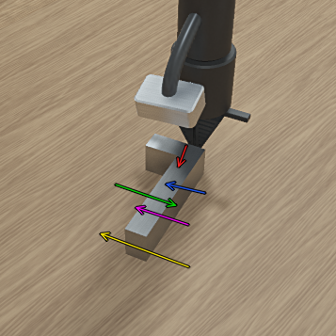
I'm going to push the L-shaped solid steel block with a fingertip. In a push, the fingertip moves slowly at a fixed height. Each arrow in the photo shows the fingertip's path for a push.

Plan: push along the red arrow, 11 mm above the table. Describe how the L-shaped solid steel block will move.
It slides along with almost no turn.
